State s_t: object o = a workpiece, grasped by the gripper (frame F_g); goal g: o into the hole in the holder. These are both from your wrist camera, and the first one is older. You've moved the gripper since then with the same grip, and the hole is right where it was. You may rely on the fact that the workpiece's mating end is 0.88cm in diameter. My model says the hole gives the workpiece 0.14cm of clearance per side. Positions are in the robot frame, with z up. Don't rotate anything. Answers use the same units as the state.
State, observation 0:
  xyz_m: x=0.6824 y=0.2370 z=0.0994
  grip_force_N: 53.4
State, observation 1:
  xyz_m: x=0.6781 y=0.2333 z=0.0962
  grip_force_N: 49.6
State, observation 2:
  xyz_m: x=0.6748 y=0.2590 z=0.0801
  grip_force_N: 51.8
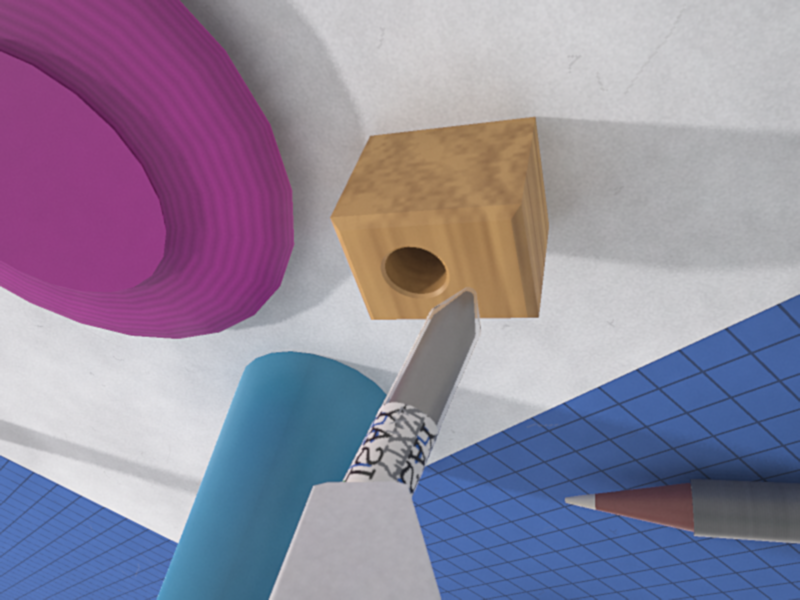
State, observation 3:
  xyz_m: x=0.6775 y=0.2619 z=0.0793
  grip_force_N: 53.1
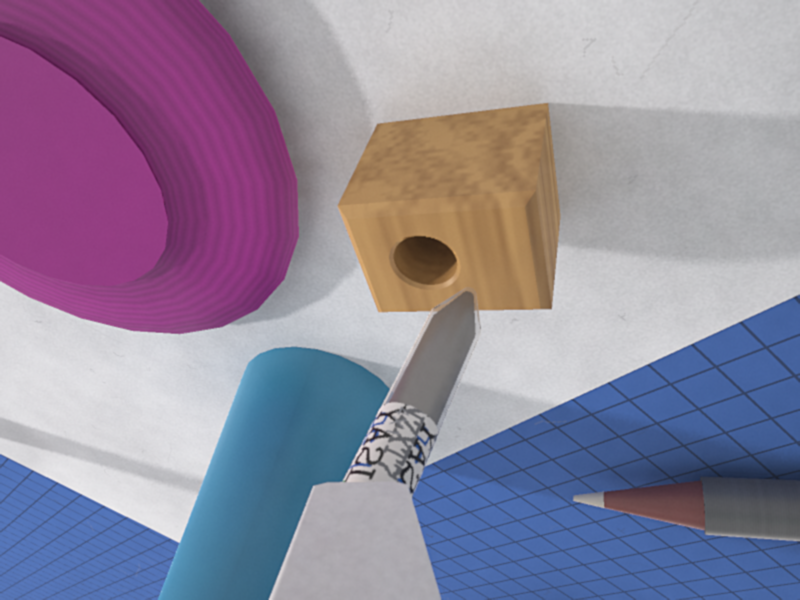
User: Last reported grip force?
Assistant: 53.1 N
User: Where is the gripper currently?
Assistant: x=0.6775 y=0.2619 z=0.0793
